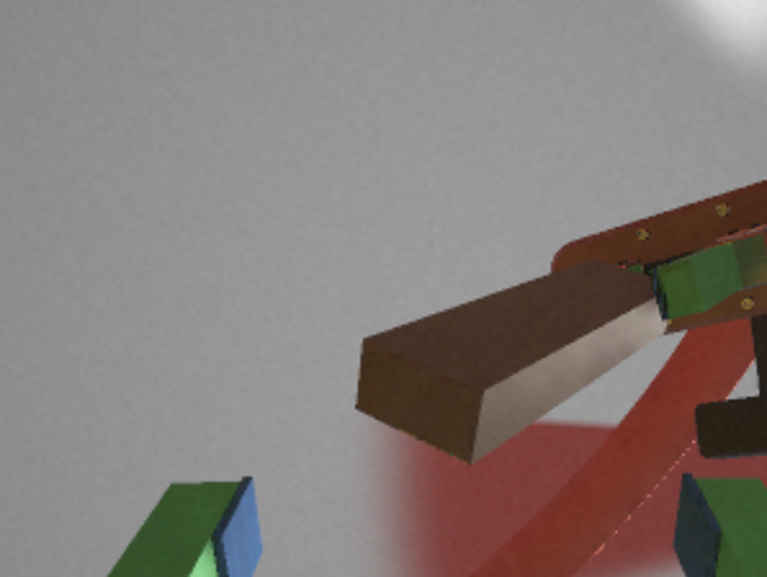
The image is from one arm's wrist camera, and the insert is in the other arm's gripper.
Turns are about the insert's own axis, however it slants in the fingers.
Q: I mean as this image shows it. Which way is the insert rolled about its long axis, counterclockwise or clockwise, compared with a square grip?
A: clockwise

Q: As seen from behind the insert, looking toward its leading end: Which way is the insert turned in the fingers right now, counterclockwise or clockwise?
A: counterclockwise

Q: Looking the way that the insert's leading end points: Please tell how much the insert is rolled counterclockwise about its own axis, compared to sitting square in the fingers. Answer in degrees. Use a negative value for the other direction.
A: 31

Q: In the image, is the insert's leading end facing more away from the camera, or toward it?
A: toward

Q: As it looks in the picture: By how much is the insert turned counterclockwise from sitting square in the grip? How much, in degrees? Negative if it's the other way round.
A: -31
